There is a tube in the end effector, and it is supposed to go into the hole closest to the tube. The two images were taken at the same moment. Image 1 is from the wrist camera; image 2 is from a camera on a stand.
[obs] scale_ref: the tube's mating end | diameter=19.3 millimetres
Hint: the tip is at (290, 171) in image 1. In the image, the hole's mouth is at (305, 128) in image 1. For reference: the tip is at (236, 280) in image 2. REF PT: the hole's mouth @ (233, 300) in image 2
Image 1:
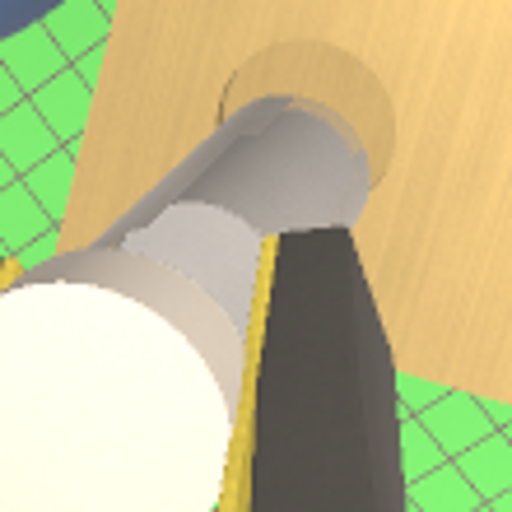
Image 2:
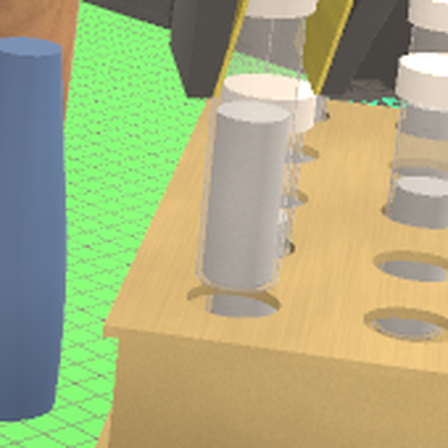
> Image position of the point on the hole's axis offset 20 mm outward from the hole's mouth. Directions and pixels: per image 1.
(271, 171)

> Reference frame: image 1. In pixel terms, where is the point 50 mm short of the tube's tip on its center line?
(170, 319)

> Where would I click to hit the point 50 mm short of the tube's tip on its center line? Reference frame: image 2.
(257, 71)

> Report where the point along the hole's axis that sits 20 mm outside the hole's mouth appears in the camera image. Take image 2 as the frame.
(242, 220)

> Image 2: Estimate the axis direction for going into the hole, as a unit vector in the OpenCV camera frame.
[-0.07, 0.92, 0.38]

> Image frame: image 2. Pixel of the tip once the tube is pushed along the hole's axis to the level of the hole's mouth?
(233, 306)

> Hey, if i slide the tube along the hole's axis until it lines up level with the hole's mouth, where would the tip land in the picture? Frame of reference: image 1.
(301, 157)

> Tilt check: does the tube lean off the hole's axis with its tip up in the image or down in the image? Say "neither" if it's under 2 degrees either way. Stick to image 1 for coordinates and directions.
neither

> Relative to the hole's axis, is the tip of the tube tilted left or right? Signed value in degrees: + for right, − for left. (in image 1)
1

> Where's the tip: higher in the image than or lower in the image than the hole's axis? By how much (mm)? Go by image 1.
Lower, 3.7 mm
